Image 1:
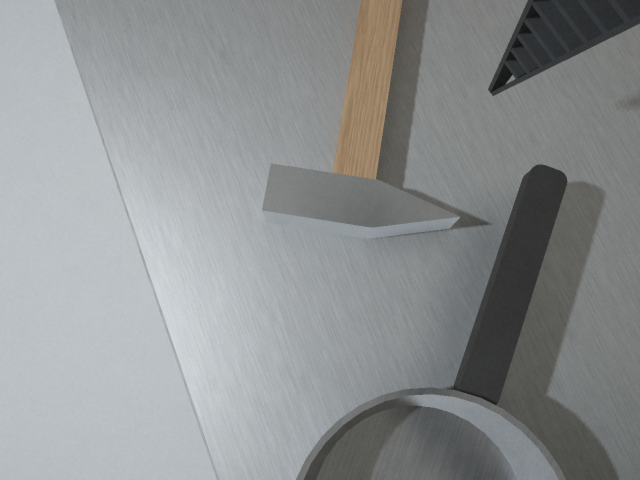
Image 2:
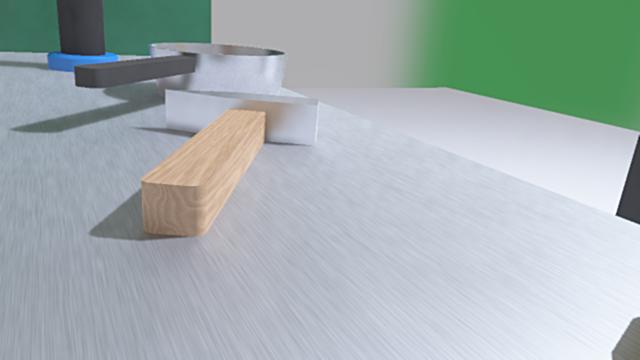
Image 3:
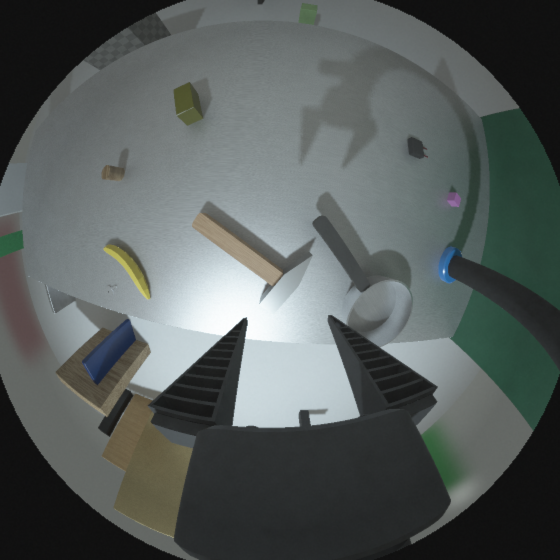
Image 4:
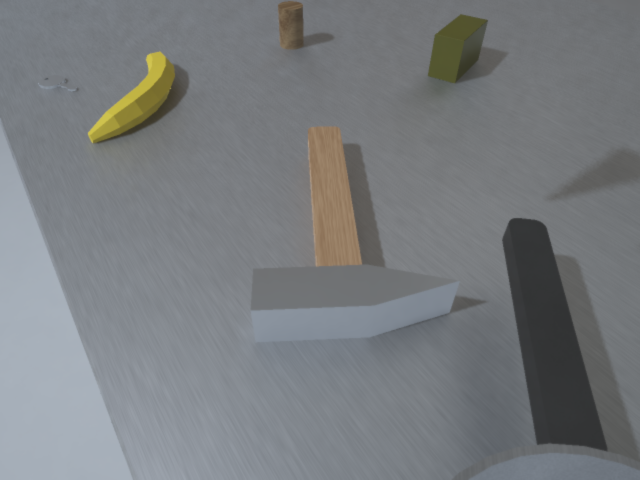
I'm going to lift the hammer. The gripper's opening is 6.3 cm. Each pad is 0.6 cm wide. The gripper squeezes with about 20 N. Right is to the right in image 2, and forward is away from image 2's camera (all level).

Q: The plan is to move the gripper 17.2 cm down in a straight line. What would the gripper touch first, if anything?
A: The hammer
